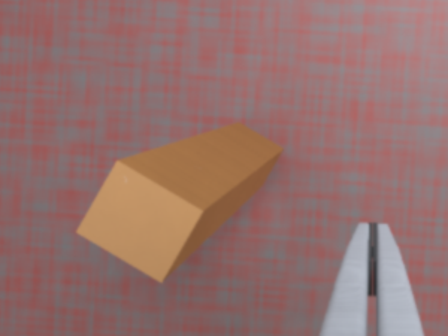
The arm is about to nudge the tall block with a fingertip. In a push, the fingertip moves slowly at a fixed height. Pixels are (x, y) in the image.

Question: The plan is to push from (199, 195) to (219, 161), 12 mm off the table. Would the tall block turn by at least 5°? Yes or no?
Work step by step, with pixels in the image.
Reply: In the image, it goes mostly up.
The center of mass is at (212, 177). Projected to the push's height, it's at (244, 158).
The push's line passes left of the center of mass.
Pushing up, left of the center of mass, turns it clockwise.
Answer: Yes
